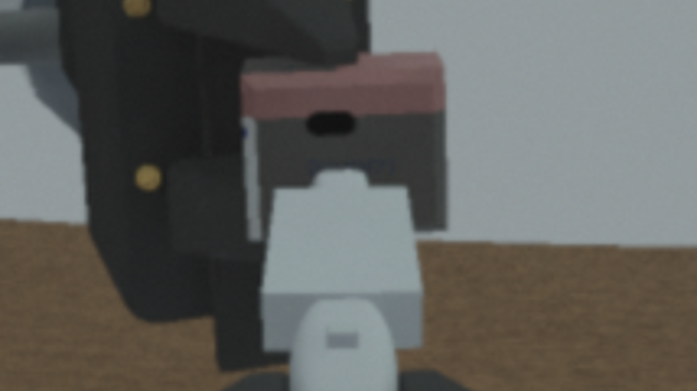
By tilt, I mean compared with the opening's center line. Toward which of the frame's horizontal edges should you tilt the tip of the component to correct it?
Toward the bottom edge
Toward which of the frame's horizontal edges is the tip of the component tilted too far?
Toward the top edge
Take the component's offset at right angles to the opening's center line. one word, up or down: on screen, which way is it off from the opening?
down
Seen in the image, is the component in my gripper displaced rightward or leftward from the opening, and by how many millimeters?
Rightward, 1 mm
